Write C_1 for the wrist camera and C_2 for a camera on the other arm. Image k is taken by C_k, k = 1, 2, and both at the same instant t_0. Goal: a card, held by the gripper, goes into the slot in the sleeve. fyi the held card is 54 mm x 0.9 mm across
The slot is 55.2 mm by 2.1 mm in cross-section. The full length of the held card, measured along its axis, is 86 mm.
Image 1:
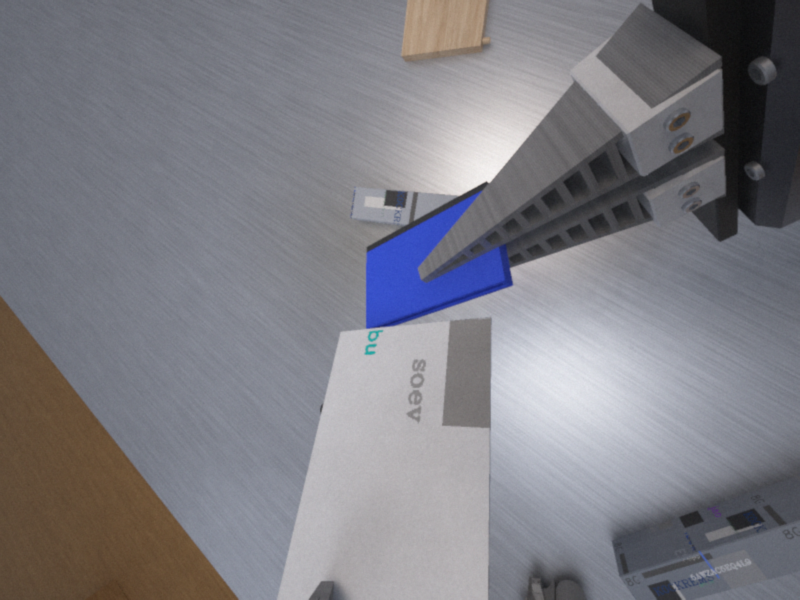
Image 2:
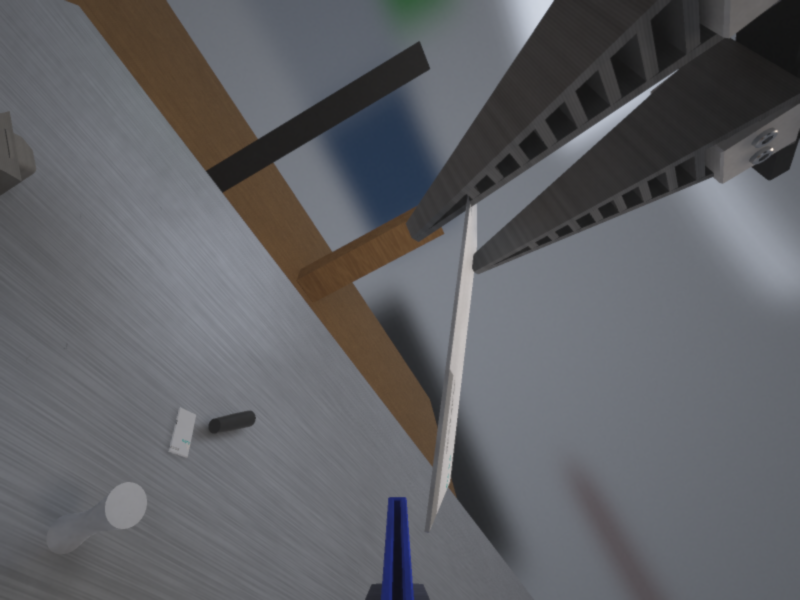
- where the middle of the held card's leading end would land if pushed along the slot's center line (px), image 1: (406, 302)
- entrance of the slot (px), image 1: (430, 310)
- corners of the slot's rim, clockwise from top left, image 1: (373, 328), (500, 284), (503, 286), (377, 330)
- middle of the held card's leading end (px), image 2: (440, 500)

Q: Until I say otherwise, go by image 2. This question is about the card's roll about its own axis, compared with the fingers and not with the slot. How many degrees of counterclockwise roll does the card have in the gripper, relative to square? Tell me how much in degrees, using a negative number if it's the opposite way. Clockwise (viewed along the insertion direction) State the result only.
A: 28
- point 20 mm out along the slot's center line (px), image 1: (435, 366)
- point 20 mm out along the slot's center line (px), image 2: (397, 452)

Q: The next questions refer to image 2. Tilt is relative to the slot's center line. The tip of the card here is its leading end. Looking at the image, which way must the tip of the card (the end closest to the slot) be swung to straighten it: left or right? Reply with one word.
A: right

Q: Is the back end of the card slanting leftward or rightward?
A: It slants rightward.

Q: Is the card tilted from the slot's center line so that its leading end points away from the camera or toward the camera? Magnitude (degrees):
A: 5° toward

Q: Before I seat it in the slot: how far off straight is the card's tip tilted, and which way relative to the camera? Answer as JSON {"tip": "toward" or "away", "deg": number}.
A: {"tip": "toward", "deg": 5}

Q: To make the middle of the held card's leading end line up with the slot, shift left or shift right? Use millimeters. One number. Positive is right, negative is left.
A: -11.0

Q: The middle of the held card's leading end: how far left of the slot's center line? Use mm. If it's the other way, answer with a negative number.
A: -11.0
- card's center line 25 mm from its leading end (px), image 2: (452, 400)
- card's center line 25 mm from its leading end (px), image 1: (397, 403)
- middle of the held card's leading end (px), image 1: (408, 325)

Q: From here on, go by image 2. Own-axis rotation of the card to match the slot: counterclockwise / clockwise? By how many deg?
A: 13° counterclockwise

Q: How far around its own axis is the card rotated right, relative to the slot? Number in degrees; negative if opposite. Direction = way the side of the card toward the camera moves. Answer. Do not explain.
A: -13
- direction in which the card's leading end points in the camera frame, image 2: [-0.17, 0.95, -0.28]

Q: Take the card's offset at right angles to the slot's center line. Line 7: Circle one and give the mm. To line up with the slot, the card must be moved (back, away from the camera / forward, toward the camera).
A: Forward, toward the camera, 2.2 mm

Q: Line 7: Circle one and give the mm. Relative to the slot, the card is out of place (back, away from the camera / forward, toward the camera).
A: Back, away from the camera, 2.2 mm
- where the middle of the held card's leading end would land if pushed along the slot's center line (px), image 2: (441, 535)
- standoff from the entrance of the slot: 8.1 mm
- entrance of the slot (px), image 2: (397, 538)
